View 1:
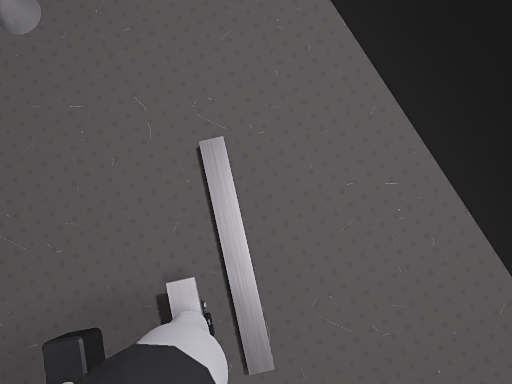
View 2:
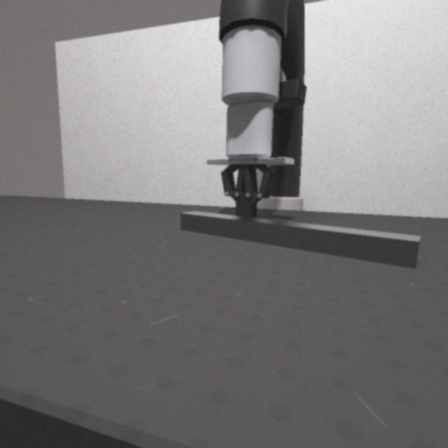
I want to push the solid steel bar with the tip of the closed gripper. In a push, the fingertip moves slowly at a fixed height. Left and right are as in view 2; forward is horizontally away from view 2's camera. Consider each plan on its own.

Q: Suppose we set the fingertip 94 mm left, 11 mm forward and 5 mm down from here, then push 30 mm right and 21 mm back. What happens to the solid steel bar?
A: It slides along with almost no turn.

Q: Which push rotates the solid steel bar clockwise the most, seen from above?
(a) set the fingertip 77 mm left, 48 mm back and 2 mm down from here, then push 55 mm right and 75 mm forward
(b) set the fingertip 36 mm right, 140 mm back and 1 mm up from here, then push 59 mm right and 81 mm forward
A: (a)

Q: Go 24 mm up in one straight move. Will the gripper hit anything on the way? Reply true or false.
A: false
